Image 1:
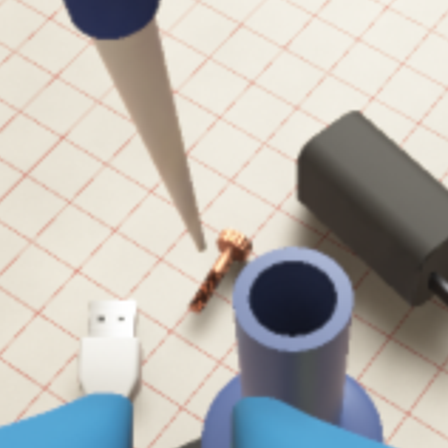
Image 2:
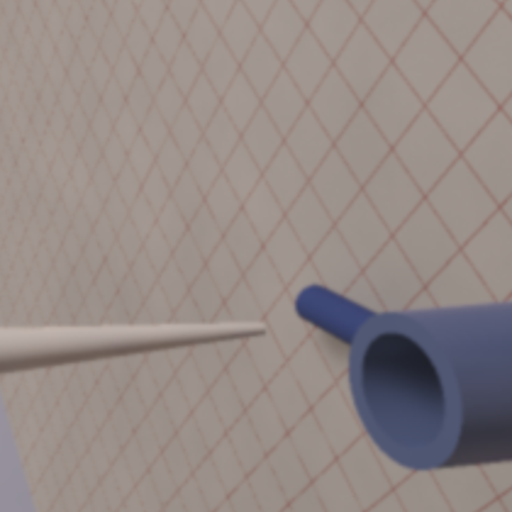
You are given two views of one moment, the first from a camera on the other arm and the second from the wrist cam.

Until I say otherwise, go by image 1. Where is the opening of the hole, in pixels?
[292, 297]

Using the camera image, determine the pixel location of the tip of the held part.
[201, 247]

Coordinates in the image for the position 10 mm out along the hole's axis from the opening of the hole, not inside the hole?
[293, 265]

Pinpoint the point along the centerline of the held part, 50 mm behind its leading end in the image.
[125, 34]

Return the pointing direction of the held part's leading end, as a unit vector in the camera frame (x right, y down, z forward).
[0.08, 0.36, 0.93]

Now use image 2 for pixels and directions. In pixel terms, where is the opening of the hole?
[400, 390]

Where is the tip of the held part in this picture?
[262, 328]

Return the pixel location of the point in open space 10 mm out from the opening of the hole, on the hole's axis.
[330, 396]

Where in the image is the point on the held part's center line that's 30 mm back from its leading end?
[53, 346]

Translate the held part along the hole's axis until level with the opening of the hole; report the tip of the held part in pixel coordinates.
[329, 323]

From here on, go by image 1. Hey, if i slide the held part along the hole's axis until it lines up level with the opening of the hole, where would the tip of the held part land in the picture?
[205, 281]

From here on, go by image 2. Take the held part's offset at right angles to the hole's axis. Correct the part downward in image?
Yes

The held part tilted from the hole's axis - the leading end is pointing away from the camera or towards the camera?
towards

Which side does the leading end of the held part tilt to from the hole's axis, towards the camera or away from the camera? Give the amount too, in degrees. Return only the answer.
towards, 7°

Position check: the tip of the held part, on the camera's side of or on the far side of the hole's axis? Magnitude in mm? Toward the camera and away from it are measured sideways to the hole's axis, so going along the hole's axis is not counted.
far side, 11.7 mm

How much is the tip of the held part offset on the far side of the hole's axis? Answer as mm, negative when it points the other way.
11.7
